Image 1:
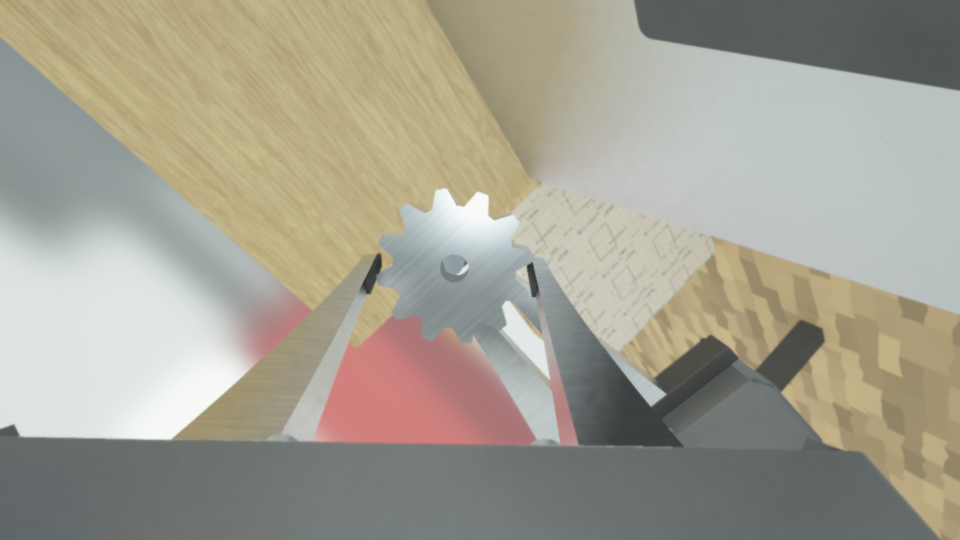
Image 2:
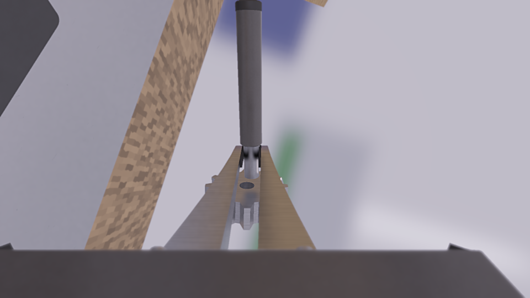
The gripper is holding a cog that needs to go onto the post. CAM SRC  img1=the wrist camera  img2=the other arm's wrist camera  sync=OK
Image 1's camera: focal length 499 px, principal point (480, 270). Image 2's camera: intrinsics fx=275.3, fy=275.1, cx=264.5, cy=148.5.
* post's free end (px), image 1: (451, 263)
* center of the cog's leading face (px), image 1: (456, 262)
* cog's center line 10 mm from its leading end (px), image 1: (454, 266)
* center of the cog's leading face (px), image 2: (246, 185)
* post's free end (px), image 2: (251, 175)
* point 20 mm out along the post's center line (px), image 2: (252, 205)
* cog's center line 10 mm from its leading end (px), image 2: (246, 200)
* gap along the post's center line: 6 mm
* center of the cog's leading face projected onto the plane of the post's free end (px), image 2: (246, 175)
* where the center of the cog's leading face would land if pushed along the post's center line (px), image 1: (457, 258)

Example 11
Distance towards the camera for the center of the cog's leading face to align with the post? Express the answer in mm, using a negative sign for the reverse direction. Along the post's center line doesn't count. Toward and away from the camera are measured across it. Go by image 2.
0

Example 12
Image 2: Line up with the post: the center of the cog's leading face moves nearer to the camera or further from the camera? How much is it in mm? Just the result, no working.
0 mm

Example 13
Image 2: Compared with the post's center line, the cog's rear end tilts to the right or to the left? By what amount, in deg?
left, 2.4°

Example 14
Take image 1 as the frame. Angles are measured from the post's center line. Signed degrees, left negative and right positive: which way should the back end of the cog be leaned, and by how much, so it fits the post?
-1.6°

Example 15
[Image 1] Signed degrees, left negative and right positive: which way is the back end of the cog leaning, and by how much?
+1.6°
